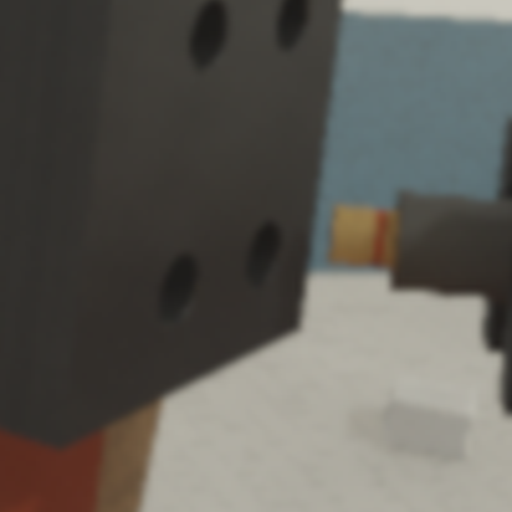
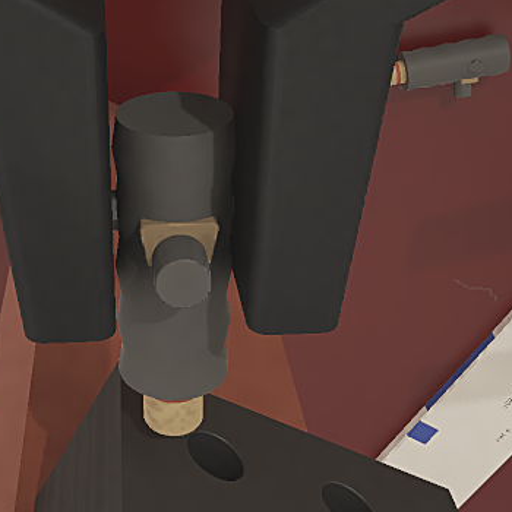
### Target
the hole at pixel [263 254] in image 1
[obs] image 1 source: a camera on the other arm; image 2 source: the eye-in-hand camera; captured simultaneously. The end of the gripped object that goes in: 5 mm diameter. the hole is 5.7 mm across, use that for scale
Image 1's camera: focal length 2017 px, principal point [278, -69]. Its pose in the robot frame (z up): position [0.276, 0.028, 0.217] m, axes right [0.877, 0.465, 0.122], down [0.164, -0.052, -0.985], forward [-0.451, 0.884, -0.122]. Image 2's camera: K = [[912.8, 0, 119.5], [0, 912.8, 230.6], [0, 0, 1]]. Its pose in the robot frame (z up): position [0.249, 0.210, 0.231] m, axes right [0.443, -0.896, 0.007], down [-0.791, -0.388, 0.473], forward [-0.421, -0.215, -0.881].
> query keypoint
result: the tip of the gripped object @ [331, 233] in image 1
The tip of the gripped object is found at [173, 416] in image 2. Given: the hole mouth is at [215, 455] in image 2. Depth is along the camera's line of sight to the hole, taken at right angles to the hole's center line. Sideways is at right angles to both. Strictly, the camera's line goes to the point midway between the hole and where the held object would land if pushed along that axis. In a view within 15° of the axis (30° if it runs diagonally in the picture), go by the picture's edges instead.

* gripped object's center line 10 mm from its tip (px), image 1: [446, 245]
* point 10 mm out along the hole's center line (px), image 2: [273, 374]
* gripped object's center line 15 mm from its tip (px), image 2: [173, 266]
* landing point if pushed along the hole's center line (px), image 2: [155, 442]
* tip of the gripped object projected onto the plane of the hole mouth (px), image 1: [298, 225]
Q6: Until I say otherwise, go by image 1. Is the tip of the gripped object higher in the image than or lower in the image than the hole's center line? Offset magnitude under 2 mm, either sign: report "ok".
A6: higher
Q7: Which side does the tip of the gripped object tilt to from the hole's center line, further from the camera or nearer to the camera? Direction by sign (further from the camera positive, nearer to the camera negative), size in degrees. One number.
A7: -26
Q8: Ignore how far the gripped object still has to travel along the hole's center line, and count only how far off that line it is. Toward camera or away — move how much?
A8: 5 mm toward the camera.
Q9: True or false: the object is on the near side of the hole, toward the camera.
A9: False
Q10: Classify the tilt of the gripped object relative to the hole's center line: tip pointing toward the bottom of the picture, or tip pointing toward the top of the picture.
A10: down
